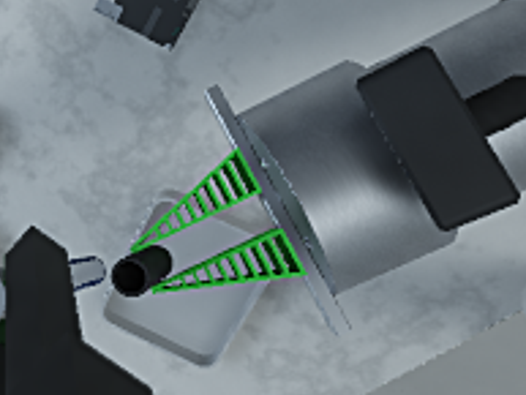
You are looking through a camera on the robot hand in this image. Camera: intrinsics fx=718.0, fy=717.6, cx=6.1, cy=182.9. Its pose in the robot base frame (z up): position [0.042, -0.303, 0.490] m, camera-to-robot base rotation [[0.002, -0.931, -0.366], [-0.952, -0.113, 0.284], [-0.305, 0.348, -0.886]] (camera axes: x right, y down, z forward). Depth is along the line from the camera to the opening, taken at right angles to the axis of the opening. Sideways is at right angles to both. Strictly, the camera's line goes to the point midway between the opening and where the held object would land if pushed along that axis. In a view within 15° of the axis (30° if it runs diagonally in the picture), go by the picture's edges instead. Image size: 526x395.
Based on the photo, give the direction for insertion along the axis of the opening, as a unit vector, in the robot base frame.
[-0.29, -0.14, -0.95]
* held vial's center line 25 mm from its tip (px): (67,276)

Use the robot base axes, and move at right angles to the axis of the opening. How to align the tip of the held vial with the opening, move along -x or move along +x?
-x

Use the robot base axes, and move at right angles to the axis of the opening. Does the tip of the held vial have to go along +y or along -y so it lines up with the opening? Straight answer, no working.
-y
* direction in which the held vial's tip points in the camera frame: [0.44, 0.03, 0.90]
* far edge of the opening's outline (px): (117,284)
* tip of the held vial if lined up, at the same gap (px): (114,286)

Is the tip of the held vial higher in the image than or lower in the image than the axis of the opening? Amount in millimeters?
higher, 9 mm

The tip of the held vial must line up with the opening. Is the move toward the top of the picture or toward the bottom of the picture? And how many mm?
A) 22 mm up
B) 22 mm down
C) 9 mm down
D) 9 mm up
C

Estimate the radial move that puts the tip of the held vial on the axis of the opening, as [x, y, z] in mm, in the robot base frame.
[-3.9, -8.9, 2.5]

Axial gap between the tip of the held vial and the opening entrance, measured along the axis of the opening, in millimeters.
Can't tell exactly at this size: roughly 17 to 47 mm. A closer look would settle it.

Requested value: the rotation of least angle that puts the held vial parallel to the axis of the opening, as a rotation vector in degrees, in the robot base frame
[2, -4, 0]

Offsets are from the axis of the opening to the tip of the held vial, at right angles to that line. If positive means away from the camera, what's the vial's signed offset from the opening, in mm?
+4 mm

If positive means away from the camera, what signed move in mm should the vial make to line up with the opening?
-4 mm
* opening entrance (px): (130,277)
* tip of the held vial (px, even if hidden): (92,270)
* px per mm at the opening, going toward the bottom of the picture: 2.6
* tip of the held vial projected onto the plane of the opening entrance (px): (109,262)
